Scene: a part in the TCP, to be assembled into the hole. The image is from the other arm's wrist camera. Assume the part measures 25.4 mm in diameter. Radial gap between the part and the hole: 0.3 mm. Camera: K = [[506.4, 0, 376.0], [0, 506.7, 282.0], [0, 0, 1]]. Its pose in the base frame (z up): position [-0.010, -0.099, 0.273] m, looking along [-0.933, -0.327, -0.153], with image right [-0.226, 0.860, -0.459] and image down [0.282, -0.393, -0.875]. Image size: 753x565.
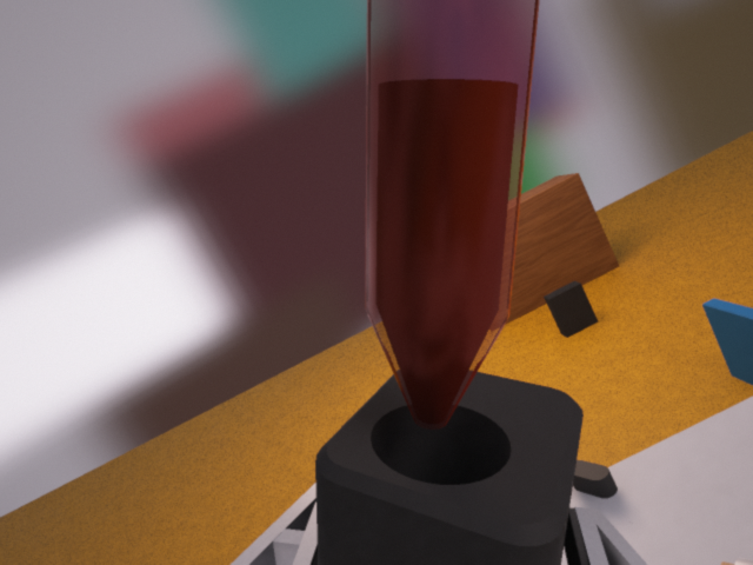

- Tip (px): (430,420)
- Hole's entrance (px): (439,438)
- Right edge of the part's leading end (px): (447,421)
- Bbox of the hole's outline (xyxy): [370, 402, 510, 484]
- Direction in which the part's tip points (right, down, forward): [-0.01, 0.96, 0.29]
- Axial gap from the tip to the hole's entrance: 2 mm
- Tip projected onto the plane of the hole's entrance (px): (430,429)
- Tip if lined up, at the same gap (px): (440,428)
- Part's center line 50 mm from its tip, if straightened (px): (444,150)
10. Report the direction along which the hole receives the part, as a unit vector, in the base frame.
[0.00, -0.48, -0.88]
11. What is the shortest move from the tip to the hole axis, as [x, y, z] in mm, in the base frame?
[2.5, 1.9, -1.0]
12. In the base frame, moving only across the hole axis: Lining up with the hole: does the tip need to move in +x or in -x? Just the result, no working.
+x
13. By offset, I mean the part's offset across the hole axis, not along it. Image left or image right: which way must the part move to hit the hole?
Image right
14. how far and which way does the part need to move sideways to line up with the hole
2 mm right
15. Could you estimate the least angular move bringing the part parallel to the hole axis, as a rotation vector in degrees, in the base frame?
[0, 0, 0]
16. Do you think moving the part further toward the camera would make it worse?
No
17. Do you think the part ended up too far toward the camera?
No
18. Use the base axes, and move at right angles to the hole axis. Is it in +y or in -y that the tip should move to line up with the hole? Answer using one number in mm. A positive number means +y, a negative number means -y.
2
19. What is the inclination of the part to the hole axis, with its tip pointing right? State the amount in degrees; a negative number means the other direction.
0.0
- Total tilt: 0.0°
